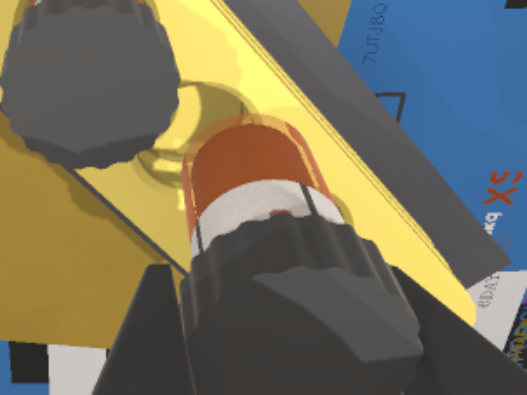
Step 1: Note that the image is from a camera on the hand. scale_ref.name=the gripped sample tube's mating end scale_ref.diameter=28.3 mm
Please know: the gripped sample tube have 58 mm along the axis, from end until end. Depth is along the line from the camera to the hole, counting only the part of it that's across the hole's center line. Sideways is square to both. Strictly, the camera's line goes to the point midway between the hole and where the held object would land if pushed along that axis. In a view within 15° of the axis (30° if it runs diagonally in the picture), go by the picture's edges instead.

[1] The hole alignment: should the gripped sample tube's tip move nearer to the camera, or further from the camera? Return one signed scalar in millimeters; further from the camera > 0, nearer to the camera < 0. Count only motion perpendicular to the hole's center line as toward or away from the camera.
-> +4

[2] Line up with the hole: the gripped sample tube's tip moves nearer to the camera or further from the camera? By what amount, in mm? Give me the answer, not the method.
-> 4 mm further

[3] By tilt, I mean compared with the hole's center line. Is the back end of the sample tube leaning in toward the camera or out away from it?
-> toward

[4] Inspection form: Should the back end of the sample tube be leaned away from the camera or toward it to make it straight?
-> The back end should be leaned 3° away from the camera.

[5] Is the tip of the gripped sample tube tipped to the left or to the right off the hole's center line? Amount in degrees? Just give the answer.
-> 3° right

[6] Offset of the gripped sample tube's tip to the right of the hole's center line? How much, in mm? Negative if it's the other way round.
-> +9

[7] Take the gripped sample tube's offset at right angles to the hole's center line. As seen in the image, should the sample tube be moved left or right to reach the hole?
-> Left
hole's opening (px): (196, 143)
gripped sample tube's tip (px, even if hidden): (245, 169)
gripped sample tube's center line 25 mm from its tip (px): (264, 234)
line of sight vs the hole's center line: 31°
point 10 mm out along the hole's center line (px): (202, 163)
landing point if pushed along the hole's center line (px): (225, 119)
